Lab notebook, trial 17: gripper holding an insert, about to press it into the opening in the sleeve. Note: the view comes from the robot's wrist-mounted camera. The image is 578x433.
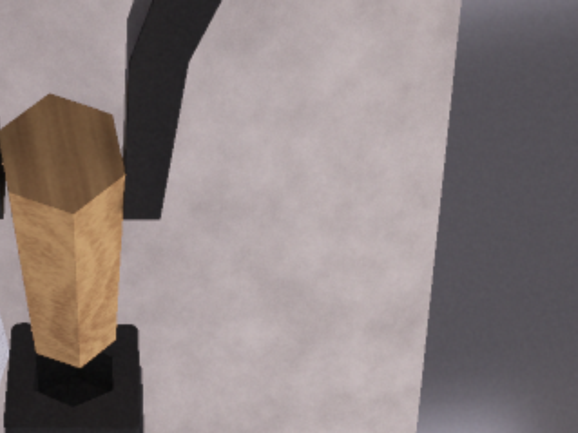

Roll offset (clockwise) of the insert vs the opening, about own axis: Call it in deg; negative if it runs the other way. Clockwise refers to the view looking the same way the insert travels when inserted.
-11.1

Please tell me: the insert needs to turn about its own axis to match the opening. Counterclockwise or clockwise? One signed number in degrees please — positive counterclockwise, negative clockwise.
-11.1

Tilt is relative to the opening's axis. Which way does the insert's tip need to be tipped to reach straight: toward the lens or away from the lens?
Toward the lens, by 22.2°.

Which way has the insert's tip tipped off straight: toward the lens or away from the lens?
Away from the lens, by 22.2°.

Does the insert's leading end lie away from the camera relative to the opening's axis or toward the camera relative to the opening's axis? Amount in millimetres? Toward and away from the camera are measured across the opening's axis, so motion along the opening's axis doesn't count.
away, 4.1 mm

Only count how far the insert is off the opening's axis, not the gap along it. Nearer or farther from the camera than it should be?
farther

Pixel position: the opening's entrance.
[73, 373]

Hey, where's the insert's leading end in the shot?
[71, 324]

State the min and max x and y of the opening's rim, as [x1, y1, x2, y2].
[33, 342, 112, 405]

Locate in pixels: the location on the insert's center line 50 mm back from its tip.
[64, 199]

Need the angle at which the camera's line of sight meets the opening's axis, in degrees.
43.7°

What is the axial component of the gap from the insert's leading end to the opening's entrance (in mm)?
11.5 mm

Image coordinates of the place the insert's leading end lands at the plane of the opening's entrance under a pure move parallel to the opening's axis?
[73, 360]

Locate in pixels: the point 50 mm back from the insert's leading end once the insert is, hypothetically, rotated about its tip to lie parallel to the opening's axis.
[63, 115]

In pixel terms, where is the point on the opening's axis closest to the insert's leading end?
[72, 337]
